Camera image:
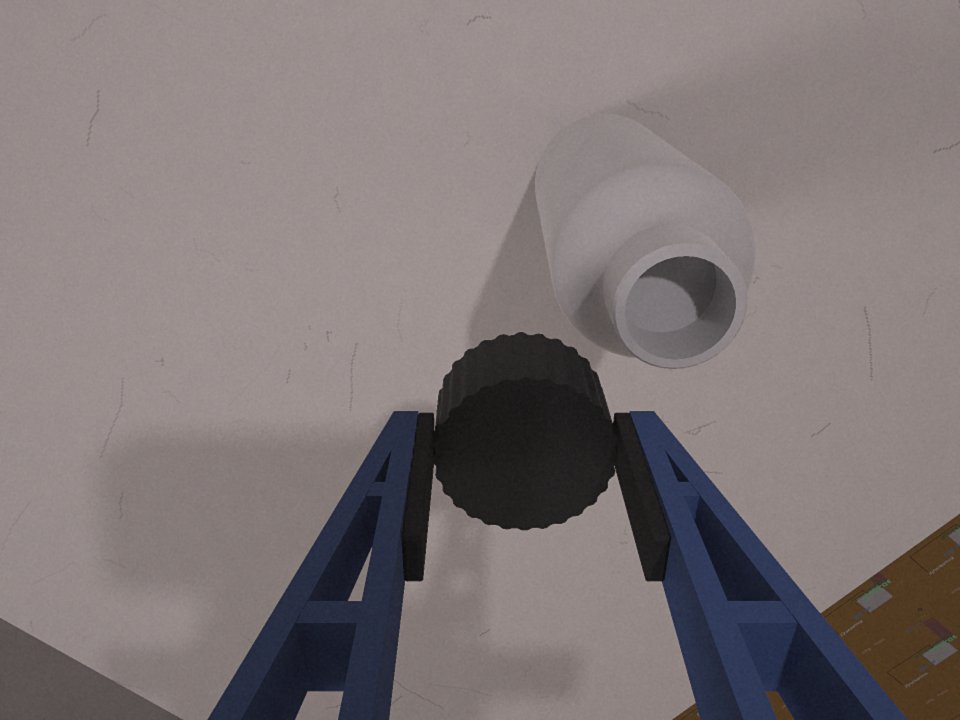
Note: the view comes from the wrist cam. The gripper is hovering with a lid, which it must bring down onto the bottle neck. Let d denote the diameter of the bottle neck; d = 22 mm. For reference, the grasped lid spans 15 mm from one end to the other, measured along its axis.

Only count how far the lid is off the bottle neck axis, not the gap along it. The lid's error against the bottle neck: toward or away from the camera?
Away

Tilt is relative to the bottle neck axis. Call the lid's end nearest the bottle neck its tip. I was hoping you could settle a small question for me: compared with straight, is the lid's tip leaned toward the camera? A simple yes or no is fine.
Yes

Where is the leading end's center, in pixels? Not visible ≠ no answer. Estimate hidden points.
[520, 407]

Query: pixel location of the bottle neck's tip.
[680, 309]

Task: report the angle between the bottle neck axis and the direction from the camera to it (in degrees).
24

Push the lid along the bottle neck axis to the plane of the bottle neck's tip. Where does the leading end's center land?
[520, 399]
